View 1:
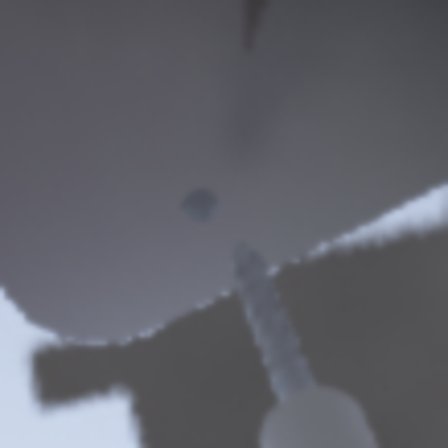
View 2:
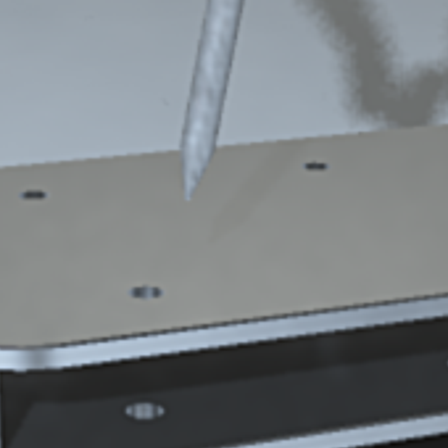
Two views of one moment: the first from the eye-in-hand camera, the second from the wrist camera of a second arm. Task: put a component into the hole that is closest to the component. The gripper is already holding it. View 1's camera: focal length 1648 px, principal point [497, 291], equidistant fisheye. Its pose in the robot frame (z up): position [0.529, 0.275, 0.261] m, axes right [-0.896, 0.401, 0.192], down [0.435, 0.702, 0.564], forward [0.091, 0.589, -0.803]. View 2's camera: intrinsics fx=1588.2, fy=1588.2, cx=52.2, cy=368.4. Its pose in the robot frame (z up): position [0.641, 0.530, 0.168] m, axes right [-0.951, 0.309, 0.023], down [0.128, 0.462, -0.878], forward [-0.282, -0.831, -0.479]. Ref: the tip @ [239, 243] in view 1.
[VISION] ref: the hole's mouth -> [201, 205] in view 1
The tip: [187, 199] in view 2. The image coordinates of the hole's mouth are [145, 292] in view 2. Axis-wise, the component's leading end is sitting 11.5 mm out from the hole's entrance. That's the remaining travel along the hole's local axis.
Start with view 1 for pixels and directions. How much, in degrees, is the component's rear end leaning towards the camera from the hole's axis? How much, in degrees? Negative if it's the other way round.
+0.9
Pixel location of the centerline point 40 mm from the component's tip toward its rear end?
[308, 421]
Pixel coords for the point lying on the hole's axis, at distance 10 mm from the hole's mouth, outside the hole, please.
[199, 241]
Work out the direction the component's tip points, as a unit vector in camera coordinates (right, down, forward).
[-0.30, -0.46, 0.84]
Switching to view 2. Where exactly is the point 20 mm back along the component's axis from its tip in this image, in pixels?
[220, 28]
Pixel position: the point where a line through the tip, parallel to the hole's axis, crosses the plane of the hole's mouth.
[185, 293]
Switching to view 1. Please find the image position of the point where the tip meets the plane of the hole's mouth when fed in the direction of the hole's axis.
[238, 201]
